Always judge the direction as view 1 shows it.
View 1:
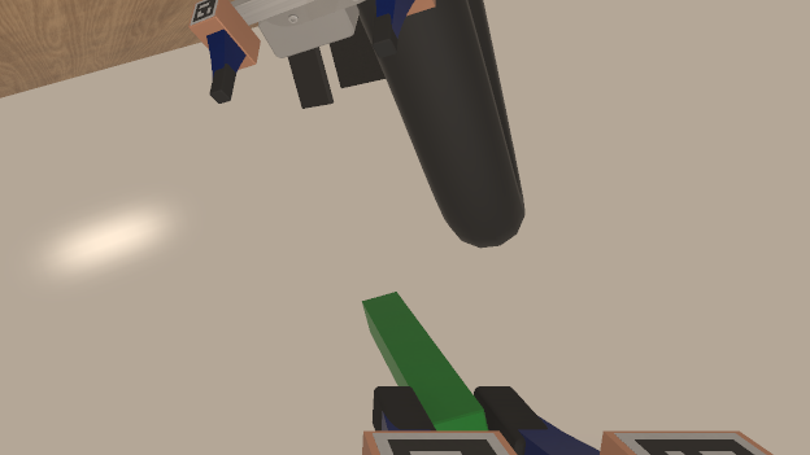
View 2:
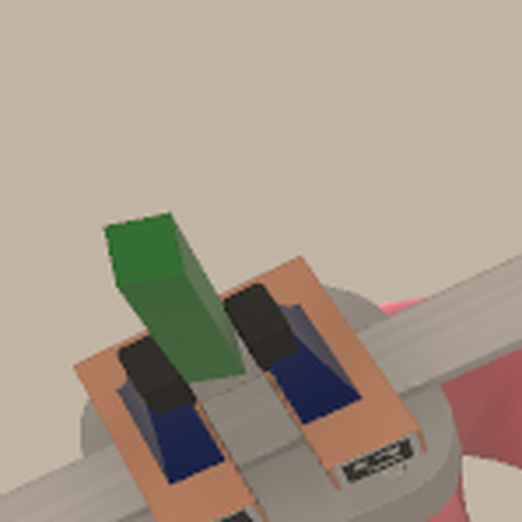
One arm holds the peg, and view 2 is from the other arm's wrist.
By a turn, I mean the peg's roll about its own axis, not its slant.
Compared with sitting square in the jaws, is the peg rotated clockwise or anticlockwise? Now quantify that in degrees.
Anticlockwise, 17°
